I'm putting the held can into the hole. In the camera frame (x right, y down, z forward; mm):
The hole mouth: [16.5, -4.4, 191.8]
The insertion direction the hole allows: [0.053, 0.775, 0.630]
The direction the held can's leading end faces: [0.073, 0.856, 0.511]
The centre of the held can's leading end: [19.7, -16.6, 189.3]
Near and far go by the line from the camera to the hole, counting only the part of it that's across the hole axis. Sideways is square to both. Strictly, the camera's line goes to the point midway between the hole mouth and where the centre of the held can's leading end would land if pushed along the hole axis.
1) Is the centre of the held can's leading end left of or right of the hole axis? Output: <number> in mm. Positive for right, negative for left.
3

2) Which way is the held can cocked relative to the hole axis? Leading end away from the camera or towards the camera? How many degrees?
8° towards

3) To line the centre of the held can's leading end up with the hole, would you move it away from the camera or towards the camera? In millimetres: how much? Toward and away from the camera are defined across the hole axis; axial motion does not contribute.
6 mm towards

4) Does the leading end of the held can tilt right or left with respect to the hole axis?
right
